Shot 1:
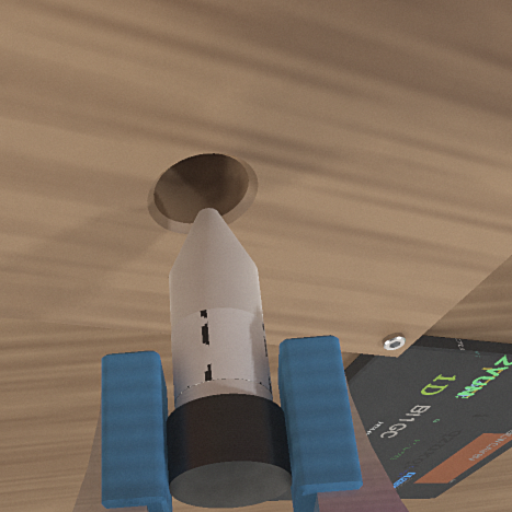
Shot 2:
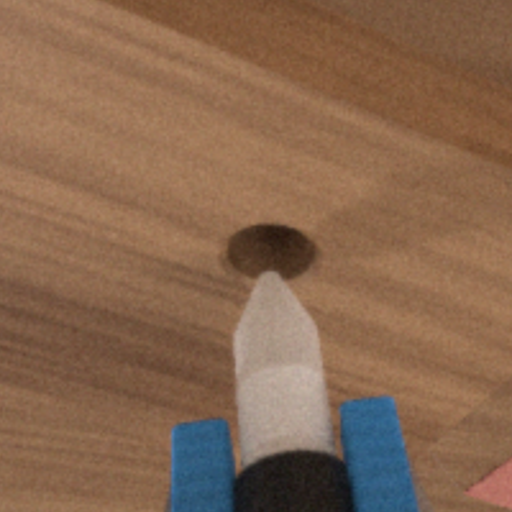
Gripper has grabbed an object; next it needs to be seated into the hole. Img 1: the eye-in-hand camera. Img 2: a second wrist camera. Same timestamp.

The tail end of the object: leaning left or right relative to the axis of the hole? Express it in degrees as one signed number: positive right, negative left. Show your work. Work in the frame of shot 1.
Leading end at [208, 215]
30 mm back along its center line: [224, 414]
If it were straight, that would be at [259, 409]
The difference has a component of 35.1 px left
At about 8.64 px/mm, that's 35.1 / 8.64 = 4.1 mm
Its tail end leans asin(4.1 / 30) = 8° that way, so its leading end points right
So: -8

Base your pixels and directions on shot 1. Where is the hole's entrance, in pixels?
[202, 195]

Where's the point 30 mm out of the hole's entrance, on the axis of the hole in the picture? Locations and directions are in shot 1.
[252, 383]

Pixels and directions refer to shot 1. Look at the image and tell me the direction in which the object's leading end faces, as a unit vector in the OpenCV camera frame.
[-0.05, -0.88, 0.47]

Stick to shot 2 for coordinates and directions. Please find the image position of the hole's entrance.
[270, 259]

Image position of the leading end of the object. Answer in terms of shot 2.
[269, 277]

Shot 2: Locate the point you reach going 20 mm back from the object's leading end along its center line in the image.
[282, 398]

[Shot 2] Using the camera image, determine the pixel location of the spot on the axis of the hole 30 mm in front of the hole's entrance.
[257, 448]

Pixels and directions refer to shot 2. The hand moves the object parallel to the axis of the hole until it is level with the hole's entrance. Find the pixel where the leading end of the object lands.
[270, 259]

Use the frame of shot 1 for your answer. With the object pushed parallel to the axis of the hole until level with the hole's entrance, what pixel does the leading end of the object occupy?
[202, 196]

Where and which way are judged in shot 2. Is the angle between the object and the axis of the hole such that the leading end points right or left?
left

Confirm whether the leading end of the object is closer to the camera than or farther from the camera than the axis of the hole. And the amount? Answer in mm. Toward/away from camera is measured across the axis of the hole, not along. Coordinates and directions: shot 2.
0.0 mm
